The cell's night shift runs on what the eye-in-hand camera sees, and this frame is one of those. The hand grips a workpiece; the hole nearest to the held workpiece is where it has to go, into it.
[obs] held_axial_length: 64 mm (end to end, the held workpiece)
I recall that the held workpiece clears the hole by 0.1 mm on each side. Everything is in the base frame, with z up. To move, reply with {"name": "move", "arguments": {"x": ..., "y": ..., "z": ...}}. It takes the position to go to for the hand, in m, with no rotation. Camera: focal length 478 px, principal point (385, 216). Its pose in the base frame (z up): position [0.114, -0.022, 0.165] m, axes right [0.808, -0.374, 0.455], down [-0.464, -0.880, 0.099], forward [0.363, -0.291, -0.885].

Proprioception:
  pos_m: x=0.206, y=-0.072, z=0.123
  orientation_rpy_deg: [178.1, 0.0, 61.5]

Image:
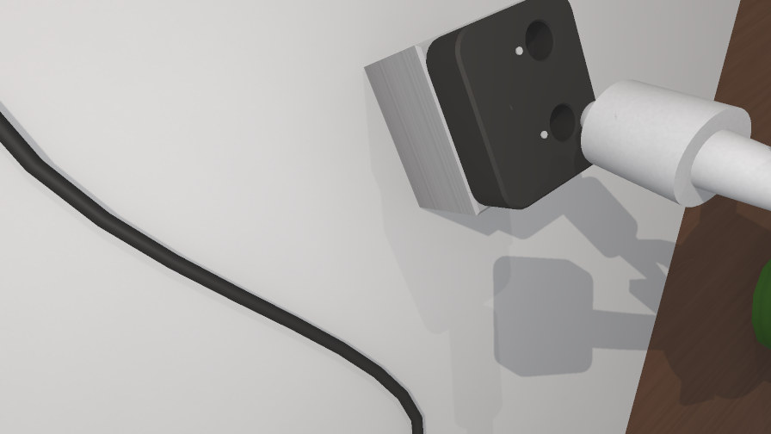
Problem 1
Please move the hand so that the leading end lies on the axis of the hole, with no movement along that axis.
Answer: {"name": "move", "arguments": {"x": 0.208, "y": -0.074, "z": 0.123}}

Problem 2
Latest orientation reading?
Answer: [178.1, 0.0, 61.5]
